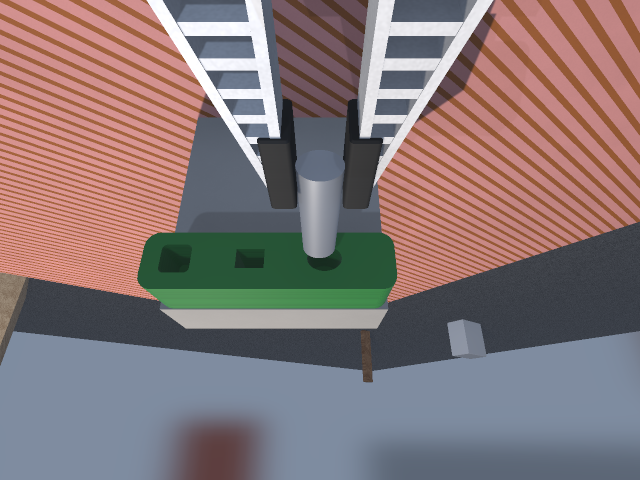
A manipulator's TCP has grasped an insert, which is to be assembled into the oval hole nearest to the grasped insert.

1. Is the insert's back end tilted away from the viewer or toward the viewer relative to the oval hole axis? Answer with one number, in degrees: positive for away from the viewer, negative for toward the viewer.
-5

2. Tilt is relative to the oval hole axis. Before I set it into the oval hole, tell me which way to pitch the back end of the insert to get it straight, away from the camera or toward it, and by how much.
Away from the camera by 5°

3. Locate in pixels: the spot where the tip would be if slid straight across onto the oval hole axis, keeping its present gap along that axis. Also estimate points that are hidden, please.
(324, 250)

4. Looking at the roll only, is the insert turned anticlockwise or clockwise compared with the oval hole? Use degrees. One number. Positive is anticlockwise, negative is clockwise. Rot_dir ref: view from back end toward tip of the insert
0

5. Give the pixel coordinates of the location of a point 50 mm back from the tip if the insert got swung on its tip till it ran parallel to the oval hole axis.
(318, 172)

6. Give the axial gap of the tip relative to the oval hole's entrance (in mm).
7.8 mm

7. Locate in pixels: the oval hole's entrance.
(324, 258)

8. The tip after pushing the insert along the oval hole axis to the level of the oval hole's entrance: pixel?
(319, 254)

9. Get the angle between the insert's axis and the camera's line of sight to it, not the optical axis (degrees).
21 degrees

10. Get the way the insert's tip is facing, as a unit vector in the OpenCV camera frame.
[-0.01, 0.37, 0.93]

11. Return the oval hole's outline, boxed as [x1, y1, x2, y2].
[307, 246, 341, 270]

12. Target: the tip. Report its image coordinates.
(319, 246)

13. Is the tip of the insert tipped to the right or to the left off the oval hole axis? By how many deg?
0 degrees

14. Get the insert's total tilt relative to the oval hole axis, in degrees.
5 degrees
